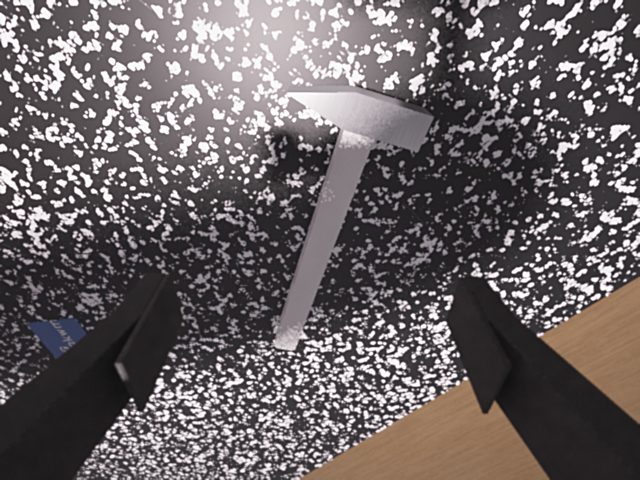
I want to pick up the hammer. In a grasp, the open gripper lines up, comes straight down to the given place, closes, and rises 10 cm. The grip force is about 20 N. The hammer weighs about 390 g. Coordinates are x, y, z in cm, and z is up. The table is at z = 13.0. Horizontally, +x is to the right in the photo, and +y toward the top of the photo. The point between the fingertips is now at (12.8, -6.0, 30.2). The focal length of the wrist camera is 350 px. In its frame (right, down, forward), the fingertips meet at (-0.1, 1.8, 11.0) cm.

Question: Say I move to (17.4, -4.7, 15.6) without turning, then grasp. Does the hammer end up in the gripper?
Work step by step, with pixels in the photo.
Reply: Open fingertips: (321, 123) and (455, 125)
Their height above the table: 2.6 cm
Way in: clear.
Between the pads: nothing. They close 0.2 cm short of it.
Answer: No

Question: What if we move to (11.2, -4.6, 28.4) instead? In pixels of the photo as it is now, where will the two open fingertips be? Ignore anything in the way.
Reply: (137, 229) and (394, 232)

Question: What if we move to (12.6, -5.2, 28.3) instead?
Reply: (185, 241) and (433, 244)

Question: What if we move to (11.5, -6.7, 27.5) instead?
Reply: (173, 261) and (393, 264)

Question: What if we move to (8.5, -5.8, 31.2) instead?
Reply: (14, 313) and (314, 316)
